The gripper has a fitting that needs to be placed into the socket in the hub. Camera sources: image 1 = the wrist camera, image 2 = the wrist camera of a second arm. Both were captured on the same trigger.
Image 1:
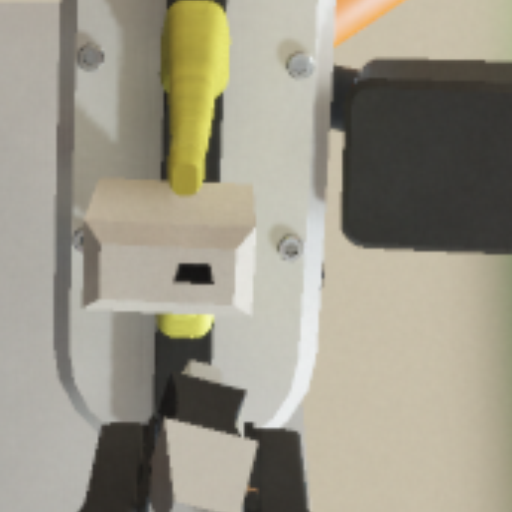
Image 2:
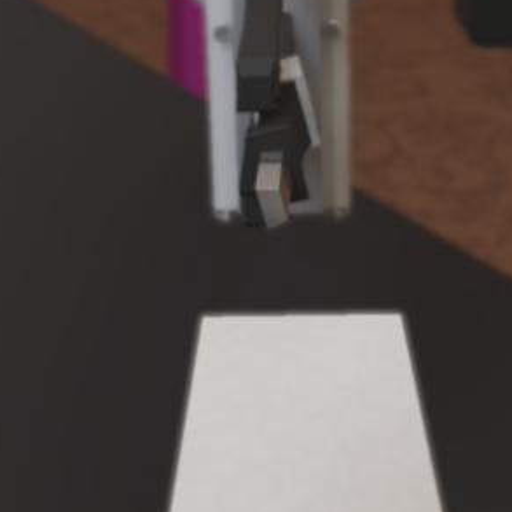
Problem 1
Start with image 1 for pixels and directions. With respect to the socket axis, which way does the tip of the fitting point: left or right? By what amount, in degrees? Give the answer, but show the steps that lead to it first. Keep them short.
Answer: Tip at [202, 372]
30 mm back along its center line: [200, 487]
If it were straight, that would be at [196, 497]
The difference has a component of 3.2 px right
At about 10.98 px/mm, that's 3.2 / 10.98 = 0.3 mm
Its rear end leans asin(0.3 / 30) = 1° that way, so its tip points left
Final answer: Left, 1°
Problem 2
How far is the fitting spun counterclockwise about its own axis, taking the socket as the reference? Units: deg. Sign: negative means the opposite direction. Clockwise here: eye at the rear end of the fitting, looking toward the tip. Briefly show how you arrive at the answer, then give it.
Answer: Across its tip, its midline runs from [184, 367] to [221, 376]
Matched to the socket, that would run from [183, 371] to [222, 372]
So it's rolled about 14° clockwise
Final answer: -14
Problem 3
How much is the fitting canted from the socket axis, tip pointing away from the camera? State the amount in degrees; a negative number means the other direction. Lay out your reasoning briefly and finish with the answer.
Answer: Tip at [202, 372]
30 mm back along its center line: [200, 487]
If it were straight, that would be at [196, 497]
The difference has a component of 10.1 px towards the camera
At about 9.27 px/mm, that's 10.1 / 9.27 = 1.1 mm
Its rear end leans asin(1.1 / 30) = 2° that way, so its tip points away from the camera
Final answer: 2
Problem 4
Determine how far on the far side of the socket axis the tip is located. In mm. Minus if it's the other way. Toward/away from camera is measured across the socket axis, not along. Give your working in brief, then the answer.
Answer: Image 1: tip at [202, 372], socket at [193, 273]
Image 2: tip at [272, 207], socket at [308, 398]
Let g be the gap along the axis, d the offset away from image 1's camera, and s the offset to the right in image 1
s ≈ 1.8 mm
In image 1 it looks 11.2 mm out along the axis: 0.33 g + 0.94 d - 0.01 s = 11.2
In image 2 it looks 16.8 mm out along the axis: 0.6 g - 0.01 d + 0.8 s = 16.8
Solving: g = 25.6 mm, d = 2.9 mm
Final answer: 2.9
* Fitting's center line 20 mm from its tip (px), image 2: [281, 129]
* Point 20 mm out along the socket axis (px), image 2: [304, 253]
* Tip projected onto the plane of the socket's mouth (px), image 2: [265, 376]
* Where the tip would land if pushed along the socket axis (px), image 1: [206, 295]
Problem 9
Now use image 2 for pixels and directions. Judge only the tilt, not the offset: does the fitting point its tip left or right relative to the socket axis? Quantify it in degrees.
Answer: Left, 2°
